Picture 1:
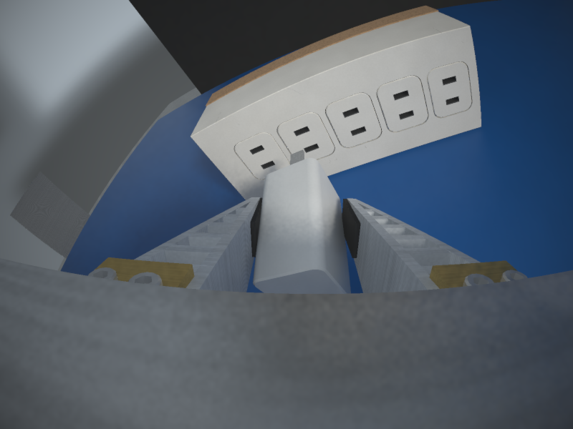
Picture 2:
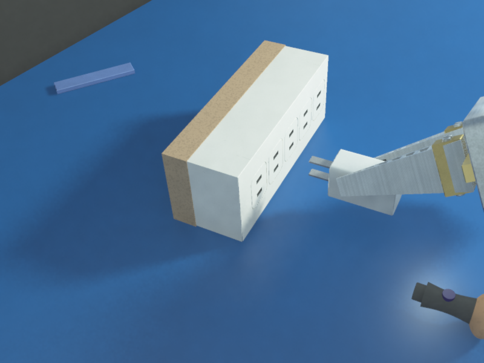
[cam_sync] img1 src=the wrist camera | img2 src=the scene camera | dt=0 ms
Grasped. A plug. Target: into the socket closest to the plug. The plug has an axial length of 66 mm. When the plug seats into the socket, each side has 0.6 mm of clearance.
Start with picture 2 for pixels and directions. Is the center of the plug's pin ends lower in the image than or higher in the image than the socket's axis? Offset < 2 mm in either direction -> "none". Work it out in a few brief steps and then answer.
Tip at (310, 165), socket at (275, 161)
Gap along the axis ≈ 27.3 mm
Pushed straight in, it lands at (276, 155)
Its miss has a component of 6.1 px toward the top of the picture
Scale that way ≈ 1.35 px/mm
Offset = 6.1 / 1.35 = 4.5 mm
So: higher
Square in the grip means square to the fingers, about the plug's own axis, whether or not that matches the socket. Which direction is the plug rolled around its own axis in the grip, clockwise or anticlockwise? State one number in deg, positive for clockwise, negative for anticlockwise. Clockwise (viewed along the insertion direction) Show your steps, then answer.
Across its tip, its midline runs from (310, 172) to (310, 158)
Square in the fingers, that would run from (308, 174) to (312, 156)
So it's rolled about 28° anticlockwise
So: -28
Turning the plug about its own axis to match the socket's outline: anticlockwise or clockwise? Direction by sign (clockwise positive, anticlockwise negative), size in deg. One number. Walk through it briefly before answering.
Across its tip, its midline runs from (310, 172) to (310, 158)
Matched to the socket, that would run from (309, 172) to (310, 158)
So it's rolled about 1° anticlockwise
So: 1
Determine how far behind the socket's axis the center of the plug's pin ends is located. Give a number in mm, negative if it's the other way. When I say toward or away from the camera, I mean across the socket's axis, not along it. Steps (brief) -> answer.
Picture 2: tip at (310, 165), socket at (275, 161)
Picture 1: tip at (303, 162), socket at (306, 139)
Let g be the gap along the axis, d the offset away from picture 2's camera, and s the offset downward in picture 2
s ≈ -4.5 mm
In picture 2 it looks 24.6 mm out along the axis: 0.95 g + 0.32 d = 24.6
In picture 1 it looks -1.9 mm across the axis (right is positive): 0.93 d - 0.36 s = -1.9
Solving: g = 27.2 mm, d = -3.8 mm
So: -3.8
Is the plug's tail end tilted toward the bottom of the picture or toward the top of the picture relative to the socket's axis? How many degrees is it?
0°
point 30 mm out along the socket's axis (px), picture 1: (308, 175)
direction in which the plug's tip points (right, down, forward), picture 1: [0.03, -0.76, 0.65]
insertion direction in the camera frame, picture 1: [0.03, -0.76, 0.65]
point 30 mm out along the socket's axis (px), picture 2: (313, 173)
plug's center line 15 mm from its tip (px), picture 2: (329, 171)
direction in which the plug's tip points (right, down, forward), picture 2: [-0.89, -0.28, 0.36]
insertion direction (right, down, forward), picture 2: [-0.89, -0.28, 0.36]
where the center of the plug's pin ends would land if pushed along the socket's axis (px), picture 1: (302, 131)
